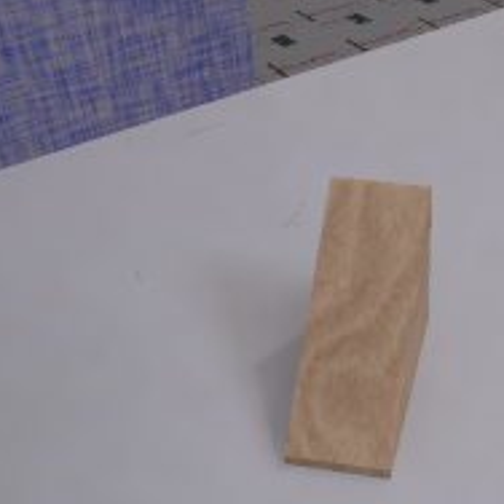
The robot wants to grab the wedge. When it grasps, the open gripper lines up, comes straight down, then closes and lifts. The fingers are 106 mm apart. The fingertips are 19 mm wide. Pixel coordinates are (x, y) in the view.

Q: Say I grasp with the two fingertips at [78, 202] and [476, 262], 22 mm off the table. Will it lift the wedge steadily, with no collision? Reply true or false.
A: false
